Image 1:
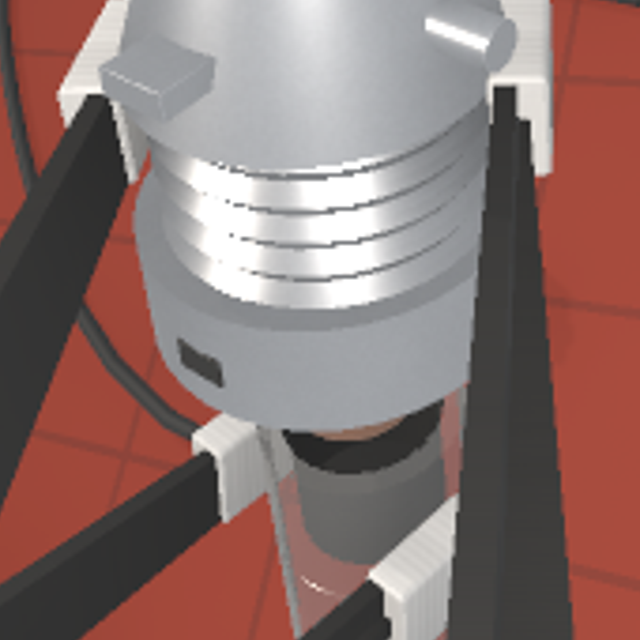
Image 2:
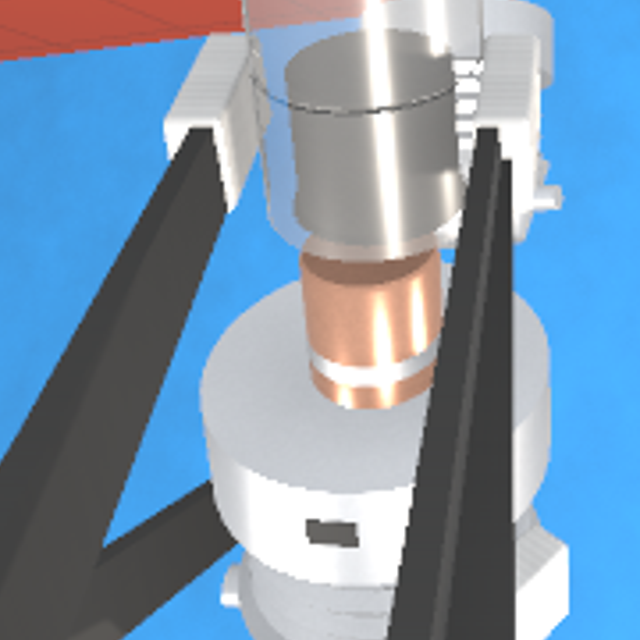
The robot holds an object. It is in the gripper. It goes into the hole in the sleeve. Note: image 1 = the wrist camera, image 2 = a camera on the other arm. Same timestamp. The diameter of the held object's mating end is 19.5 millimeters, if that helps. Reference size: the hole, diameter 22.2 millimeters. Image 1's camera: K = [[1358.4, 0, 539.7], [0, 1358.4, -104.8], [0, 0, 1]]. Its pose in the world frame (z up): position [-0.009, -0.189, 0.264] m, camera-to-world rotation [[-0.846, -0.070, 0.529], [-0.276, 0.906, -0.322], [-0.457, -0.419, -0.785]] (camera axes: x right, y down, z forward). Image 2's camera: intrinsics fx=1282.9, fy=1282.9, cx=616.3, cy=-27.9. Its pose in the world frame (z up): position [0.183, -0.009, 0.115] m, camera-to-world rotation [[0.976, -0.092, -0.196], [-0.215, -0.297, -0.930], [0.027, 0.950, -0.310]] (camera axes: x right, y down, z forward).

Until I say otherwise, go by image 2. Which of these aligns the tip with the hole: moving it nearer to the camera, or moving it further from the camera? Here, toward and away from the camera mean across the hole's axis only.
Further
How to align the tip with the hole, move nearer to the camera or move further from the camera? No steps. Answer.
Further
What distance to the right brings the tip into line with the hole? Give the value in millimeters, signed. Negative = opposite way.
2.2
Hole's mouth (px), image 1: (362, 405)
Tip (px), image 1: (355, 387)
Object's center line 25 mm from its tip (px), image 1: (340, 255)
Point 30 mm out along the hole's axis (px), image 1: (342, 249)
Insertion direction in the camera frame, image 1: [0.03, 0.88, 0.47]
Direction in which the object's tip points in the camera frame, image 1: [0.02, 0.88, 0.47]
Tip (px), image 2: (369, 245)
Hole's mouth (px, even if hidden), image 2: (381, 195)
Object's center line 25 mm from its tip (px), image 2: (380, 385)
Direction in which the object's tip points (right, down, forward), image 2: [0.01, -0.92, -0.40]
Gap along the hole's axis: 6.7 mm
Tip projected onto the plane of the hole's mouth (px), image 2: (365, 204)
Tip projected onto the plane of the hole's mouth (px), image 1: (359, 420)
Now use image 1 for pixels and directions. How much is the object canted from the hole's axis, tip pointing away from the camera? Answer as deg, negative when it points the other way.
0
